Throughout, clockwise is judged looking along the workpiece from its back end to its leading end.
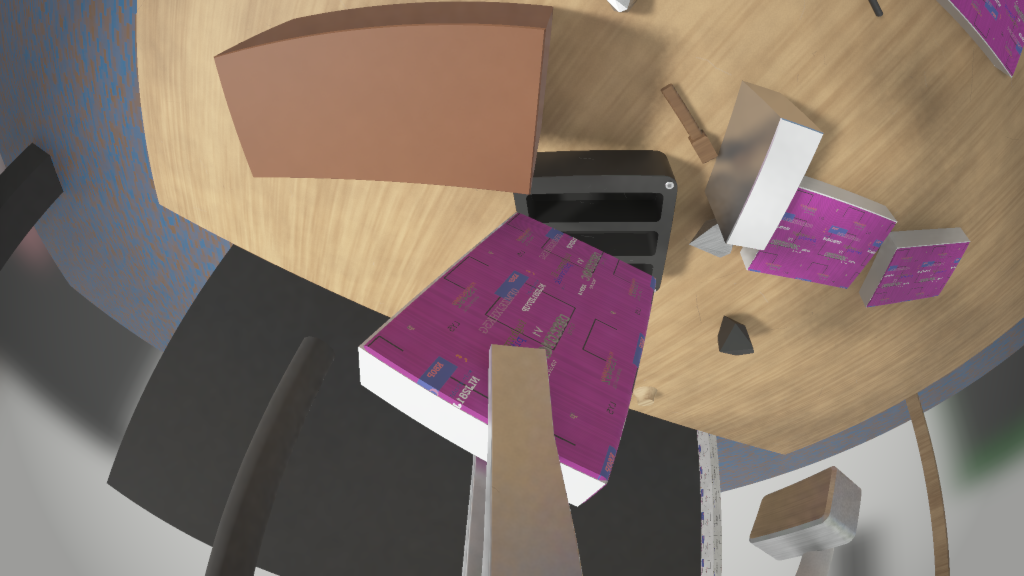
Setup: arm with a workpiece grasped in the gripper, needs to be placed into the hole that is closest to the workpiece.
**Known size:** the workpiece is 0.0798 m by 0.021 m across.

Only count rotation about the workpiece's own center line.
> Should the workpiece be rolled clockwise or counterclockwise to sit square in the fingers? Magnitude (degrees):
3 degrees clockwise
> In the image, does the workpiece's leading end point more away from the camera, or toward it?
away
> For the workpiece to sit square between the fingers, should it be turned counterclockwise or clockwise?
clockwise
